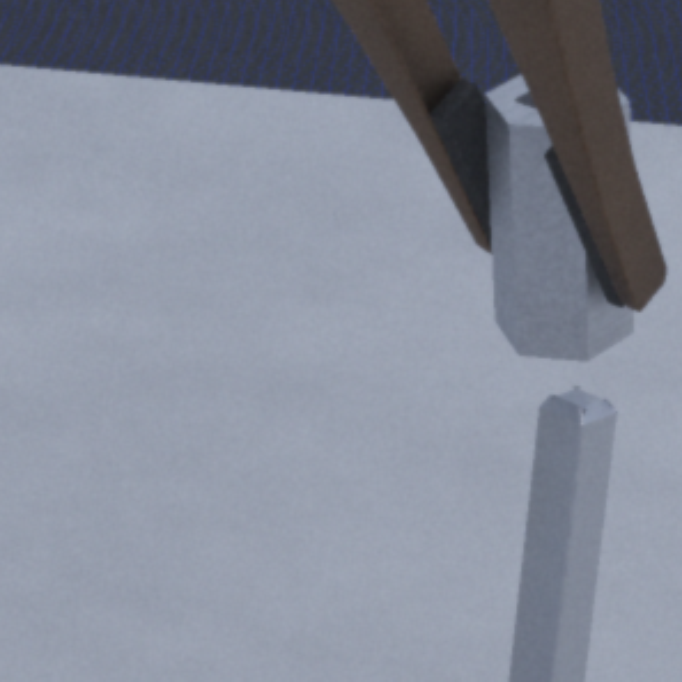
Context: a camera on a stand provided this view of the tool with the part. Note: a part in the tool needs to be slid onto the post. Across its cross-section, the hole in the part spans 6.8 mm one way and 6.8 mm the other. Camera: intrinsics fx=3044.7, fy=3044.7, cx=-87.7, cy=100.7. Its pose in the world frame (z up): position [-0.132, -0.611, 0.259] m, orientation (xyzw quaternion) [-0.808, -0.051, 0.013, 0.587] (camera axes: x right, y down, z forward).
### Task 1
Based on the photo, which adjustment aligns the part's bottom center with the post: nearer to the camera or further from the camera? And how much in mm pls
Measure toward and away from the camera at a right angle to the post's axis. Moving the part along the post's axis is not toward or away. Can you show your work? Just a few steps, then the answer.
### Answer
Bottom at [563, 329], post at [579, 397]
Gap along the axis ≈ 7.2 mm
Pushed straight on, it lands at [557, 388]
Its miss has a component of 6.4 px further from the camera
Scale that way ≈ 3.43 px/mm
Offset = 6.4 / 3.43 = 1.9 mm
So: Nearer, 1.9 mm
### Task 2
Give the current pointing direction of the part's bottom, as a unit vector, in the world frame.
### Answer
[0.14, 0.16, -0.98]
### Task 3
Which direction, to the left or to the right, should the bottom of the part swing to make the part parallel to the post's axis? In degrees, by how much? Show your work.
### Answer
Bottom at [563, 329]
10 mm back along its center line: [561, 251]
If it were straight, that would be at [573, 245]
The difference has a component of 11.0 px to the left
At about 9.28 px/mm, that's 11.0 / 9.28 = 1.2 mm
Its upper end leans asin(1.2 / 10) = 7° that way, so its bottom points to the right
So: Left, 7°
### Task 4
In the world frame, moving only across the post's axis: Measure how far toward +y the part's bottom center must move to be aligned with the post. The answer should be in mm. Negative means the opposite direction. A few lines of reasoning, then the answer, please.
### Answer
Move to the right ≈ 2.5 mm, along [0.99, -0.15, 0.00]
Move further from the camera ≈ -1.9 mm, along [0.15, 0.99, 0.00]
y: 2.5 × -0.15 + -1.9 × 0.99 = -2.3 mm
So: -2.3
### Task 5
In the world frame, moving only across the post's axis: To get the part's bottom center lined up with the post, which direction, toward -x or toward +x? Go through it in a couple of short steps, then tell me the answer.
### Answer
Move to the right ≈ 2.5 mm, along [0.99, -0.15, 0.00]
Move further from the camera ≈ -1.9 mm, along [0.15, 0.99, 0.00]
x: 2.5 × 0.99 + -1.9 × 0.15 = 2.2 mm
So: +x
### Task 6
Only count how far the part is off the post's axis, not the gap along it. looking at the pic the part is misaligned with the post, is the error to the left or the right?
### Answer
to the left
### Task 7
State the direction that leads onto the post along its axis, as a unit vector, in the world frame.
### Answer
[0.00, 0.00, -1.00]
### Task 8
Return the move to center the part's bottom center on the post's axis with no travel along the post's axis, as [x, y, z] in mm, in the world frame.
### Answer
[2.2, -2.2, 0.0]
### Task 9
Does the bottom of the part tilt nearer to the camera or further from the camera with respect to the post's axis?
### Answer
Further
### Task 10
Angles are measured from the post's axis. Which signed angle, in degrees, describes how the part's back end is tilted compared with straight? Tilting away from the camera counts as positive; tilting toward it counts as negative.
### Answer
-10°
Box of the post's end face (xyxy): [546, 384, 612, 410]
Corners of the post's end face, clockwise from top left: [546, 395], [576, 384], [612, 400], [582, 410]
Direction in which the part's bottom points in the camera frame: [0.12, 0.89, 0.44]
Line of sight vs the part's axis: 59°
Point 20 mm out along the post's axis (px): [598, 229]
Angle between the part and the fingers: 23°
